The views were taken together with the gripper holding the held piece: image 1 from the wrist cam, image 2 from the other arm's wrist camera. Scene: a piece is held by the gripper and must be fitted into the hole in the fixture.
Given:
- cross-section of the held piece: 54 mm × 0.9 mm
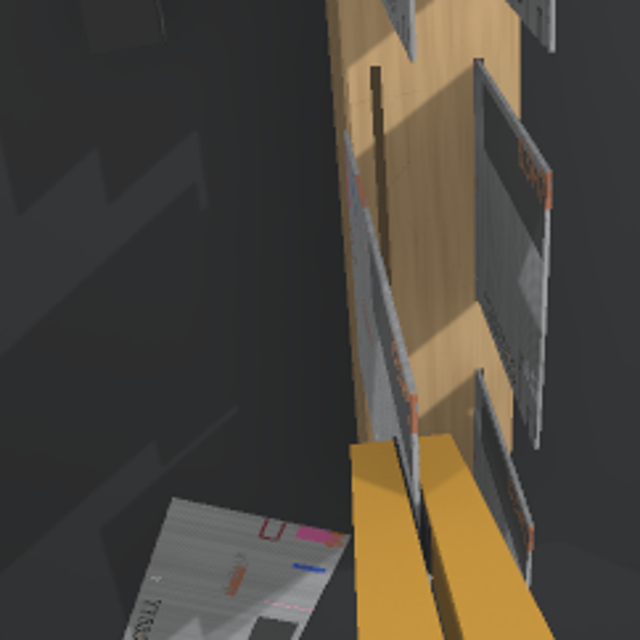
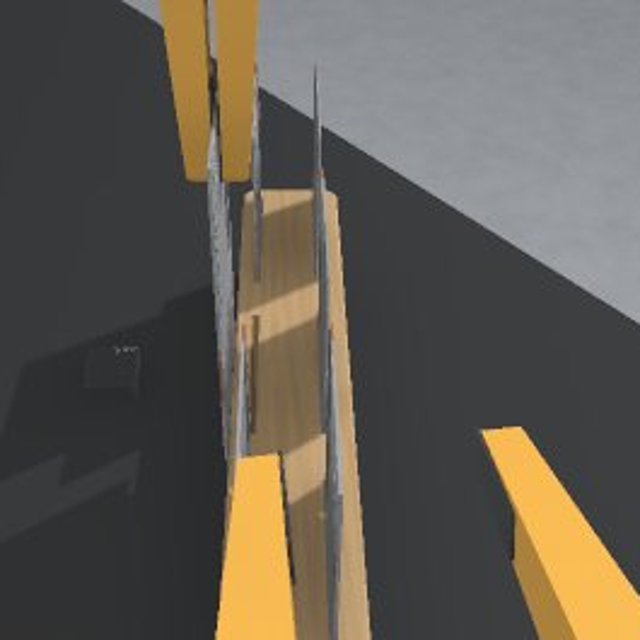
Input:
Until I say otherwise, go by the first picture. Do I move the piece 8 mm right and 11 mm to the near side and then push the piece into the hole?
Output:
Yes. It's already straight, so go ahead.

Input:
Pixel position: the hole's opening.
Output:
[382, 195]

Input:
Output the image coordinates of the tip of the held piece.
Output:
[353, 251]

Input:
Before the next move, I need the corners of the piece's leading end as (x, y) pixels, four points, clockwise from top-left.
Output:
[343, 137], [348, 137], [362, 354], [358, 354]

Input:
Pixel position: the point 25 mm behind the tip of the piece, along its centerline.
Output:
[368, 316]

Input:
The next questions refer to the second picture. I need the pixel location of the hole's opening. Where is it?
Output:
[254, 370]

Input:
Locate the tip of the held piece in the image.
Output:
[230, 393]

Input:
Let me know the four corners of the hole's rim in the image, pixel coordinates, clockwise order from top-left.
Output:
[252, 315], [259, 315], [255, 433], [248, 433]

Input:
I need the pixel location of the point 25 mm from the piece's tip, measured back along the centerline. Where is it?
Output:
[226, 323]

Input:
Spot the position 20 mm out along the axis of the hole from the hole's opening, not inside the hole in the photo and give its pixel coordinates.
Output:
[252, 315]

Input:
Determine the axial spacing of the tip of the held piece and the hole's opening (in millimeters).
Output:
1

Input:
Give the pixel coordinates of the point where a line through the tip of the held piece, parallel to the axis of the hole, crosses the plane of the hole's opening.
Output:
[230, 396]

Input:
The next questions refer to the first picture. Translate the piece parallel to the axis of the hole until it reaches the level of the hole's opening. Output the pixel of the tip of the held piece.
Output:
[353, 249]

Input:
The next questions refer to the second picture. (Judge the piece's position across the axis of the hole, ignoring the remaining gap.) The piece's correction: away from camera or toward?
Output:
Away from the camera.

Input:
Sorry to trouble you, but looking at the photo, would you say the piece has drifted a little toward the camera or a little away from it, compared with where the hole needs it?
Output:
toward
